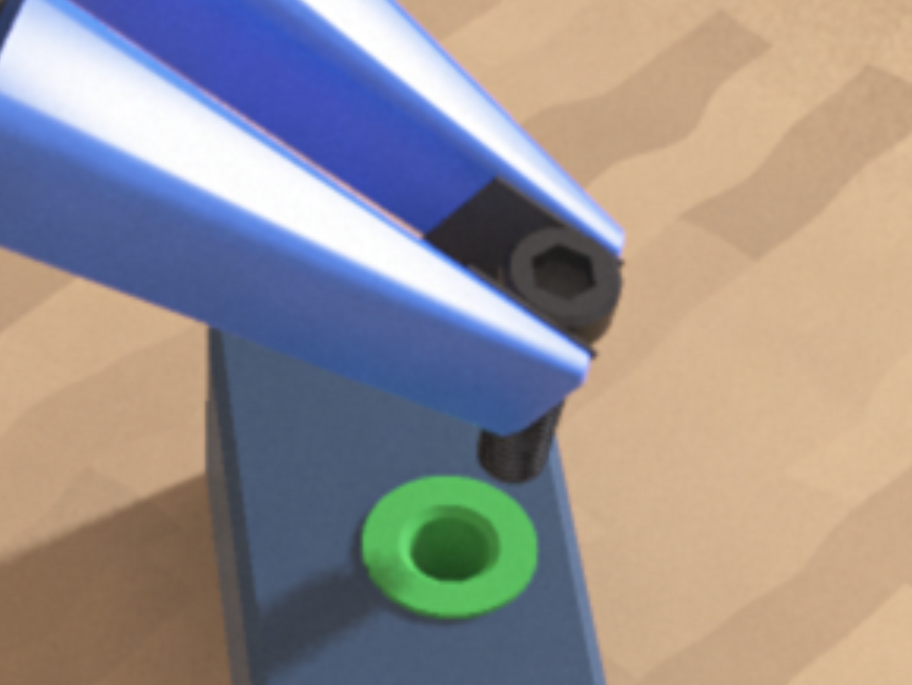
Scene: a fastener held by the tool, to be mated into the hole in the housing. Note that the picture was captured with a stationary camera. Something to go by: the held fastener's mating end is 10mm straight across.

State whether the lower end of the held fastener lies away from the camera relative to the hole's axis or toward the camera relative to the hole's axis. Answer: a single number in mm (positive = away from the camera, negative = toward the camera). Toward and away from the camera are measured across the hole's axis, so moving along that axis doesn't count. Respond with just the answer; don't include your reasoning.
6.9
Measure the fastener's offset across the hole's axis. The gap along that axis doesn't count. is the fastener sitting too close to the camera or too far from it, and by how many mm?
too far from the camera, 6.9 mm
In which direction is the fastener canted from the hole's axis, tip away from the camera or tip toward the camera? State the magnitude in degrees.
6 degrees away
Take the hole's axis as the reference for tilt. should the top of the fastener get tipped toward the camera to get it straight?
no
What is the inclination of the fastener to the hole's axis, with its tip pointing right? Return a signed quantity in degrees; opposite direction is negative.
-6
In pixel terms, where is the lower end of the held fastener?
[510, 455]
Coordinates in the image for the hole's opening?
[449, 544]
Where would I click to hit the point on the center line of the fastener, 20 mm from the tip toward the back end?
[534, 372]
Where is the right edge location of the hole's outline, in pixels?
[491, 548]
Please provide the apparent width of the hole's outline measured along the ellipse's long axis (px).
83
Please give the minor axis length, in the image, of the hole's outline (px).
65
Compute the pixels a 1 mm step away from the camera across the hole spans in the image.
5.8
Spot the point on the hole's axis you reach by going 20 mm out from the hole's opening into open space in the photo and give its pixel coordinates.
[457, 451]
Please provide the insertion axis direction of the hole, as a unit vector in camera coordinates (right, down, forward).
[0.01, 0.68, 0.74]
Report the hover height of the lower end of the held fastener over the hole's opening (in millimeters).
11.7
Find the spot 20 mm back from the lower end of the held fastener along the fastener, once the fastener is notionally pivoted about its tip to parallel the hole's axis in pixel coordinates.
[520, 359]
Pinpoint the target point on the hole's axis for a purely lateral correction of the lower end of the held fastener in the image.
[454, 490]
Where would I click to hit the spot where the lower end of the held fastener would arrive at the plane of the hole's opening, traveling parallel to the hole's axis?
[505, 509]
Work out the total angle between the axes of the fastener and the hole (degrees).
8
